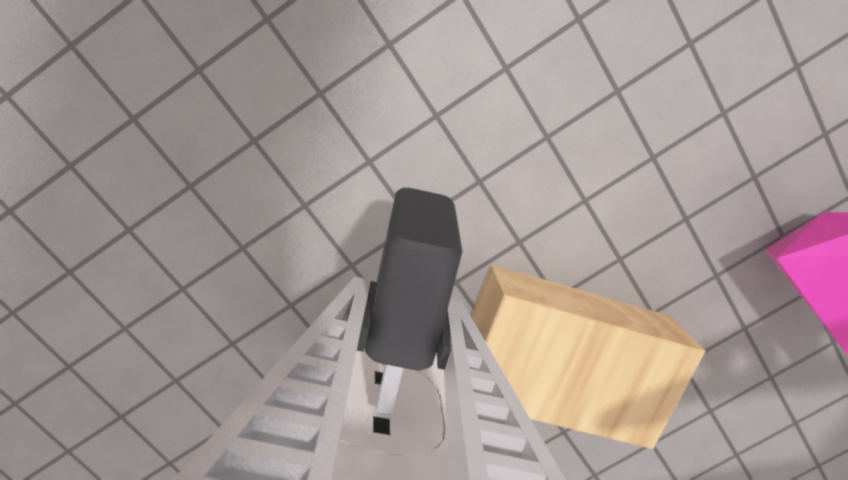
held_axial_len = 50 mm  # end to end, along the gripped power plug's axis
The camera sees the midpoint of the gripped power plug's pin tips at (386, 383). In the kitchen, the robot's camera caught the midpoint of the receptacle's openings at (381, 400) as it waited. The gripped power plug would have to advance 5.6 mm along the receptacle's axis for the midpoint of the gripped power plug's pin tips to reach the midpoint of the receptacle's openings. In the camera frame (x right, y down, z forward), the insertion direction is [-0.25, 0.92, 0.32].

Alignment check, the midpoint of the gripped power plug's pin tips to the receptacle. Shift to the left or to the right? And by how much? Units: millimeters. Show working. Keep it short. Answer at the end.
Tip at (386, 383), receptacle at (381, 400)
Gap along the axis ≈ 5.6 mm
Pushed straight in, it lands at (382, 400)
Its miss has a component of 0.4 px to the right
Scale that way ≈ 3.62 px/mm
Offset = 0.4 / 3.62 = 0.1 mm
=> Left, 0.1 mm
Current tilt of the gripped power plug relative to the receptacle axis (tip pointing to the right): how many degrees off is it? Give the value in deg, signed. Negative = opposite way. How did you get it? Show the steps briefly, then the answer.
Tip at (386, 383)
30 mm back along its center line: (409, 285)
If it were straight, that would be at (413, 285)
The difference has a component of 3.4 px to the left
At about 3.88 px/mm, that's 3.4 / 3.88 = 0.9 mm
Its rear end leans asin(0.9 / 30) = 2° that way, so its tip points to the right
=> 2
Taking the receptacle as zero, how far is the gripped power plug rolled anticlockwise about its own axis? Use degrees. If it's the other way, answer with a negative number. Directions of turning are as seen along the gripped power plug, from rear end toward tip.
-3
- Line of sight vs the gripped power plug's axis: 57°
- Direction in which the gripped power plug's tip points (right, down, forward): [-0.22, 0.92, 0.33]
